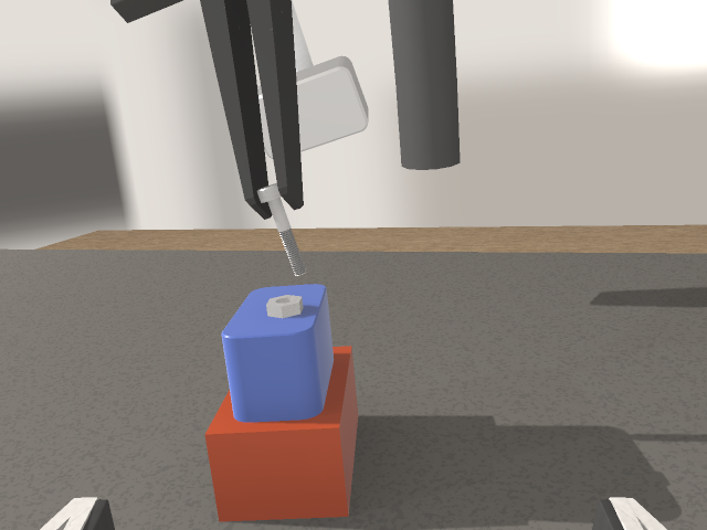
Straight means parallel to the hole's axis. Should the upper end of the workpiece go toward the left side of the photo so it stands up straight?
No
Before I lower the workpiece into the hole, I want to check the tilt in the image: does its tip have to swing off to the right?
No
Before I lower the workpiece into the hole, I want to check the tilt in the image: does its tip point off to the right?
Yes
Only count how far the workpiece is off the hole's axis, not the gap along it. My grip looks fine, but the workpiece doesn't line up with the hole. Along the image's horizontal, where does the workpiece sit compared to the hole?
To the right of it.
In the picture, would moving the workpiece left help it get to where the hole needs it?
Yes
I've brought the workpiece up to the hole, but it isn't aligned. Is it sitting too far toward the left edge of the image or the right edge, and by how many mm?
The right edge, 6.9 mm
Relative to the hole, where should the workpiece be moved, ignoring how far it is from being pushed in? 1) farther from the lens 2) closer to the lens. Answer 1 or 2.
2
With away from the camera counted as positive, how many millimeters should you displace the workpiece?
-23.8 mm
